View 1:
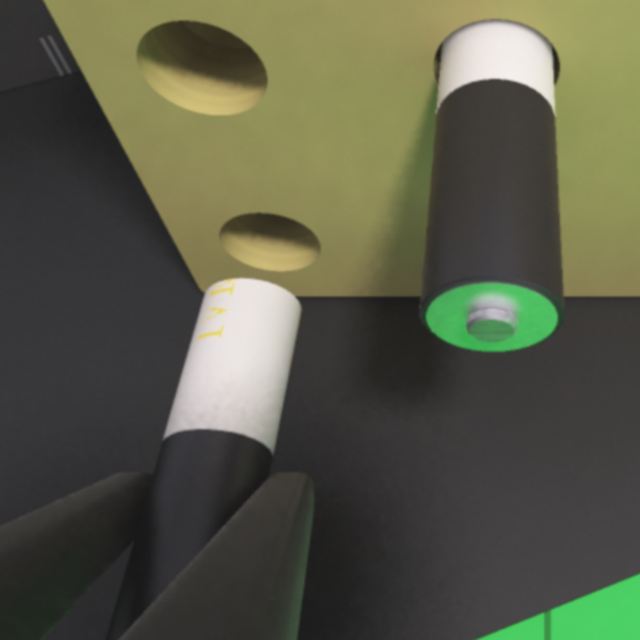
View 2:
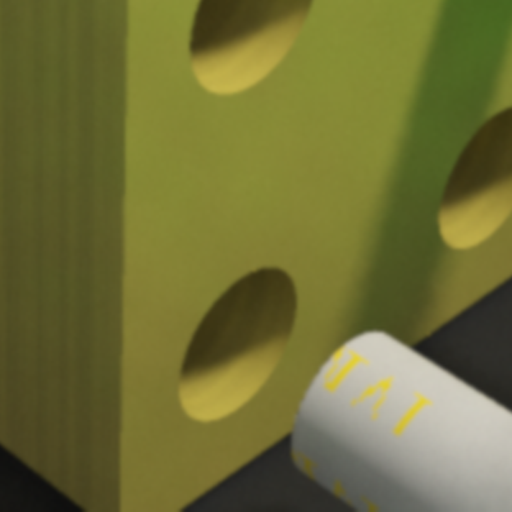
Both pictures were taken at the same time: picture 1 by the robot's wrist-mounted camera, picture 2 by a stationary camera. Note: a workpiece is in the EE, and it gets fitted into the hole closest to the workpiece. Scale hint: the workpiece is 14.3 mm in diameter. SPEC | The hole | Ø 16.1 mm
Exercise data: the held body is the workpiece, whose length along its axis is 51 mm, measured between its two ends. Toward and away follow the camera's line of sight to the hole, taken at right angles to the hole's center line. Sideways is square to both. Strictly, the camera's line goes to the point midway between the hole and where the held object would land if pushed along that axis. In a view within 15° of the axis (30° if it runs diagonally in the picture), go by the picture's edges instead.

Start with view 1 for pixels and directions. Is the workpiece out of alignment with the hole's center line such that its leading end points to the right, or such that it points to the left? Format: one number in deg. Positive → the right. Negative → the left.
0

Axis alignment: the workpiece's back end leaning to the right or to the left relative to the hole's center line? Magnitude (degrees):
0°

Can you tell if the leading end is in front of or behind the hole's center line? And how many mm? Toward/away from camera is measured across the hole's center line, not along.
1.2 mm in front

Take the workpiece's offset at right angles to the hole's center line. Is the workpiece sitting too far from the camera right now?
No
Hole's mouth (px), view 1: (270, 243)
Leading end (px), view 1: (253, 302)
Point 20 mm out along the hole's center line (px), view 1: (244, 354)
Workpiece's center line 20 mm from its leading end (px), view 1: (223, 429)
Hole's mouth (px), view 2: (239, 344)
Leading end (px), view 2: (341, 401)
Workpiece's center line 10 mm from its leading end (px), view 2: (433, 461)
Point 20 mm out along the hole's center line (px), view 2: (412, 460)
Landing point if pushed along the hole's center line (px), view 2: (240, 333)
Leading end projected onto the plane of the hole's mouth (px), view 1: (269, 238)
